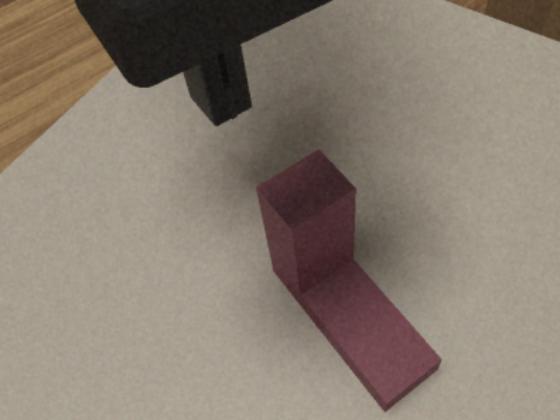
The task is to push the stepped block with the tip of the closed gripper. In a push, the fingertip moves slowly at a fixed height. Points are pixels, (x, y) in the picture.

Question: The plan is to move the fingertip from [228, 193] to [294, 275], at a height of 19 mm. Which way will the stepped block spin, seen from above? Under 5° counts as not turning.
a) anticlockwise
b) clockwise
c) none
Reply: a
